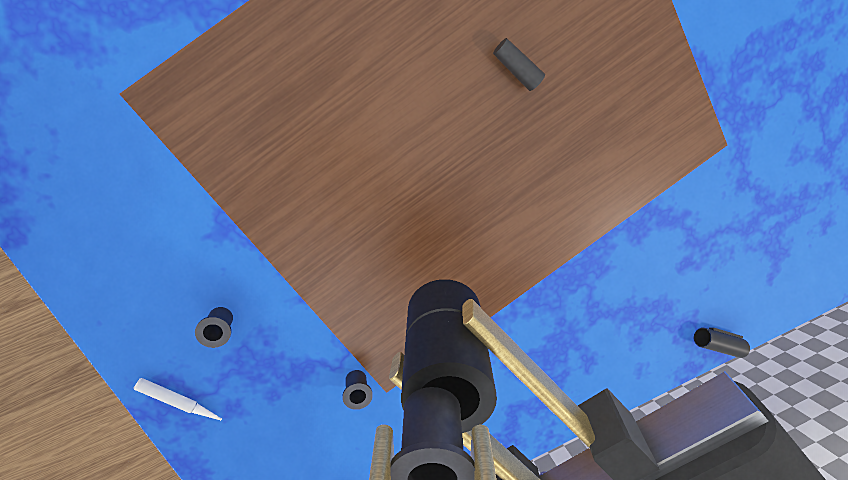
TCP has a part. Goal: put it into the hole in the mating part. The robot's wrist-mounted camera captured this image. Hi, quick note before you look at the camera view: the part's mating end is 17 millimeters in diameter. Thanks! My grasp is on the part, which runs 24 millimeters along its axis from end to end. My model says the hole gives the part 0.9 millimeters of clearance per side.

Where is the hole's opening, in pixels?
[448, 400]

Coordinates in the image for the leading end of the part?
[432, 408]

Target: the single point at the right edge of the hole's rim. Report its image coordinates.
[479, 399]

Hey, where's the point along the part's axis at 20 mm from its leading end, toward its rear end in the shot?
[432, 467]

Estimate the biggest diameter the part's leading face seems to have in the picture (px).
56 px

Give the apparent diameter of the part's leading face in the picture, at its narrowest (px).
42 px

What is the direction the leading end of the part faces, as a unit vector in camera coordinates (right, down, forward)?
[0.01, -0.42, 0.91]

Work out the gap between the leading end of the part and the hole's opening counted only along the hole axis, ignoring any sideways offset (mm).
0.8 mm

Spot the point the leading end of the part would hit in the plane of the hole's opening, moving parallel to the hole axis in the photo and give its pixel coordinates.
[432, 406]

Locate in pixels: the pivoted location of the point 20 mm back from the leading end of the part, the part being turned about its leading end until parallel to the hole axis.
[432, 467]

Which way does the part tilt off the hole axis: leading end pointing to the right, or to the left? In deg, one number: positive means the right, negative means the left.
0

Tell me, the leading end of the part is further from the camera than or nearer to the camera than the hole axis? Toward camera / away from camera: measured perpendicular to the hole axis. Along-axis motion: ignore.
Further

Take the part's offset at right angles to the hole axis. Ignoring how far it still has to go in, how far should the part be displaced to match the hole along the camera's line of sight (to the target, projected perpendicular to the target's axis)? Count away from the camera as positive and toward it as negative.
-2.4 mm
